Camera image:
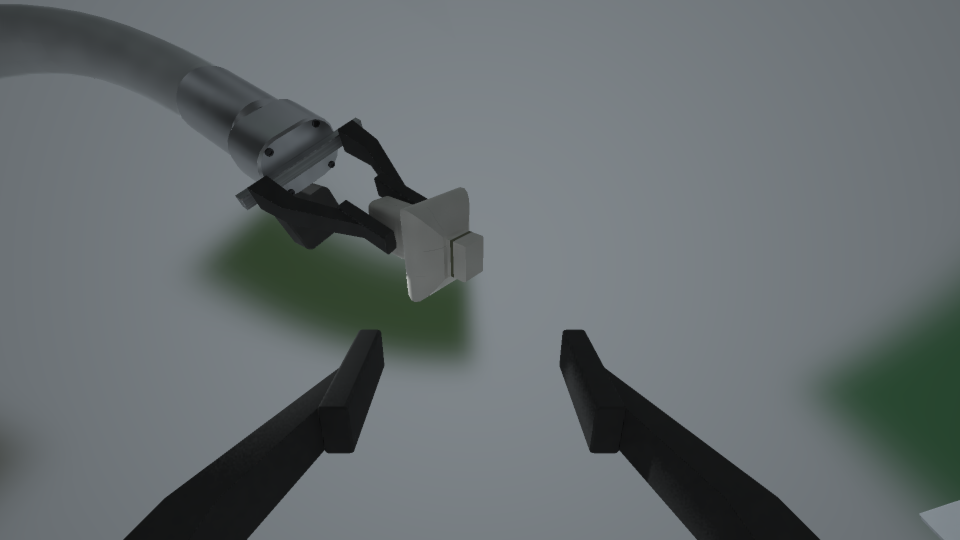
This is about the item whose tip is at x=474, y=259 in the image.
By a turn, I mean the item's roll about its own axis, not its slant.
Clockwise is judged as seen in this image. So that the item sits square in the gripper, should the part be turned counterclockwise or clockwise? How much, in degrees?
Counterclockwise, 20°

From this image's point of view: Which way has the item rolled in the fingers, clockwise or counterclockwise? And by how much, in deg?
Clockwise, 20°

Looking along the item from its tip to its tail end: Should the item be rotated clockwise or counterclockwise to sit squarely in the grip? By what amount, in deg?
Counterclockwise, 20°
